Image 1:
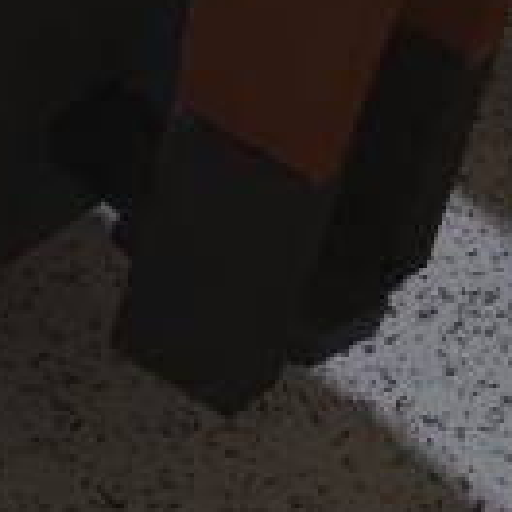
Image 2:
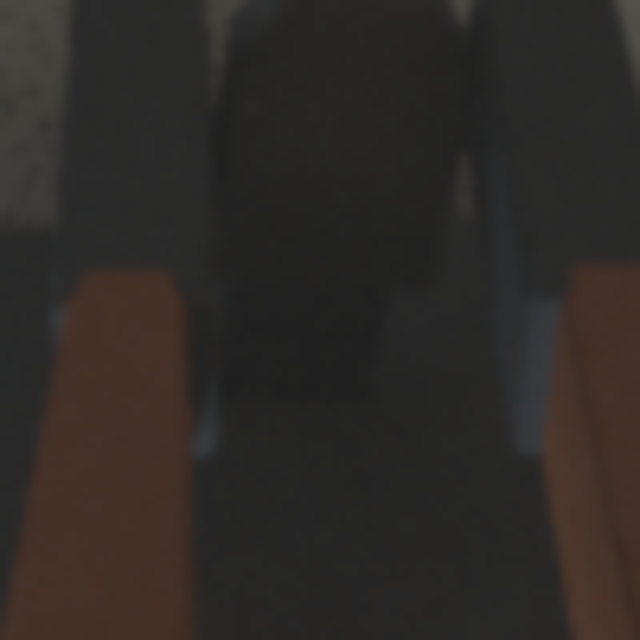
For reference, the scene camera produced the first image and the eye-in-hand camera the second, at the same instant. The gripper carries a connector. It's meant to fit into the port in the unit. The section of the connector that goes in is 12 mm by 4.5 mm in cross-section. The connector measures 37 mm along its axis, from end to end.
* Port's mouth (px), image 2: [293, 378]

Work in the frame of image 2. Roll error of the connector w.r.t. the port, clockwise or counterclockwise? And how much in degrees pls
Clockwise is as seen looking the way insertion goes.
2 deg clockwise

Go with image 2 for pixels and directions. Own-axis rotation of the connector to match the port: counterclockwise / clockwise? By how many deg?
2 deg counterclockwise
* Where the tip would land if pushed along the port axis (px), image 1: [83, 117]
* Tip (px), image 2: [293, 365]
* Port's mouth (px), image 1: [85, 112]

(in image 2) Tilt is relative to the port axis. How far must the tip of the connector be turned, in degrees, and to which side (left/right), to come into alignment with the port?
5 degrees, right

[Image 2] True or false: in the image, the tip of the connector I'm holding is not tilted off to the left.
False
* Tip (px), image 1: [89, 121]

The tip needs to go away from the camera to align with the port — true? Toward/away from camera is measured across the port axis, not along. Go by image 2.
No
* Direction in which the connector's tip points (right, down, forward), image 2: [-0.07, 0.84, 0.54]
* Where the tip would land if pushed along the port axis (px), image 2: [292, 371]

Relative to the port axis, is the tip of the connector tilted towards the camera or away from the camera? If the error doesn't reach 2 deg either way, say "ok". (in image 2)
Towards
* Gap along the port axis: 0.08 cm

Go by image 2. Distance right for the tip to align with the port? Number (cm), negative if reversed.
0.01
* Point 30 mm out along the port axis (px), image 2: [314, 89]
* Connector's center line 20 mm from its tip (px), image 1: [227, 233]
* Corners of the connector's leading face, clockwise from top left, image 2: [217, 339], [365, 351], [370, 392], [218, 379]
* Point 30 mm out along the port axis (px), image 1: [314, 261]
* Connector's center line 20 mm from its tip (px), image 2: [329, 170]

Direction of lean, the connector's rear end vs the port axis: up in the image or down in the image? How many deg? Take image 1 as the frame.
6 deg down

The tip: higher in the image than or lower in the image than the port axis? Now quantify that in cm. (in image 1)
0.05 cm lower
